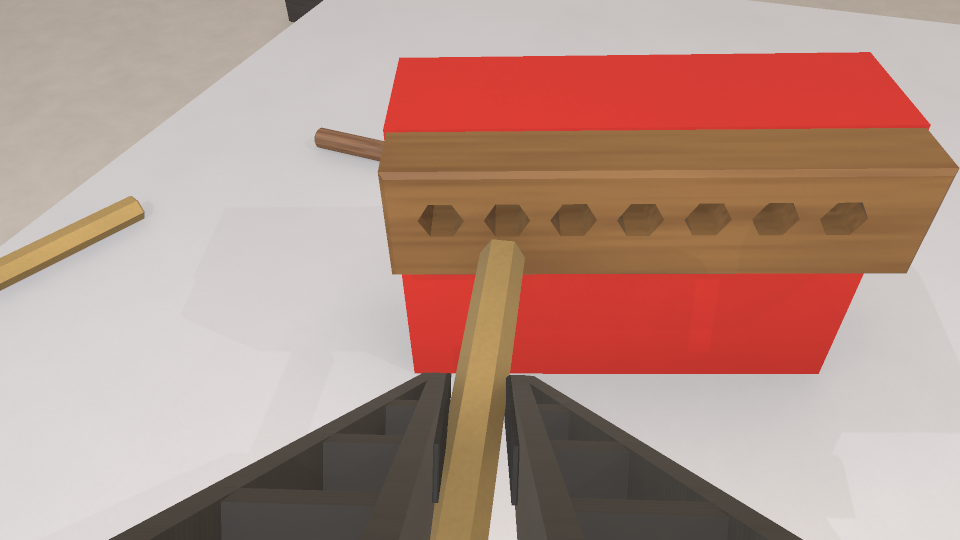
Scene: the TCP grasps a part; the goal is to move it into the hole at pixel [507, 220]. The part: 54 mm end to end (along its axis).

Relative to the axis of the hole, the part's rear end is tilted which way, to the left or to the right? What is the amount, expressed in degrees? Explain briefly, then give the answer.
Tip at (502, 253)
30 mm back along its center line: (478, 397)
If it were straight, that would be at (503, 398)
The difference has a component of 24.2 px to the left
At about 7.36 px/mm, that's 24.2 / 7.36 = 3.3 mm
Its rear end leans asin(3.3 / 30) = 6° that way, so its tip points to the right
Answer: 6 degrees left
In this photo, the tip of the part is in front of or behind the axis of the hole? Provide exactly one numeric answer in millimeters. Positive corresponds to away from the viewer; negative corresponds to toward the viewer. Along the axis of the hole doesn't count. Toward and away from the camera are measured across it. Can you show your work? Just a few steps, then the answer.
Tip at (502, 253), hole at (507, 220)
Gap along the axis ≈ 3.2 mm
Pushed straight in, it lands at (502, 241)
Its miss has a component of 20.2 px away from the viewer
Scale that way ≈ 4.63 px/mm
Offset = 20.2 / 4.63 = 4.4 mm
Answer: 4.4
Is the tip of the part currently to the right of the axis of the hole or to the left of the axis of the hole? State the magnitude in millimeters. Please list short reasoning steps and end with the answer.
Tip at (502, 253), hole at (507, 220)
Gap along the axis ≈ 3.2 mm
Pushed straight in, it lands at (502, 241)
Its miss has a component of 4.4 px to the left
Scale that way ≈ 5.98 px/mm
Offset = 4.4 / 5.98 = 0.7 mm
Answer: 0.7 mm left
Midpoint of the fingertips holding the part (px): (477, 396)
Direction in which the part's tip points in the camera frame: [0.13, -0.67, 0.73]
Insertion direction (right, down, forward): [0.02, -0.67, 0.74]
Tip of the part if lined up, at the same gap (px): (507, 233)
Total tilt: 6 degrees
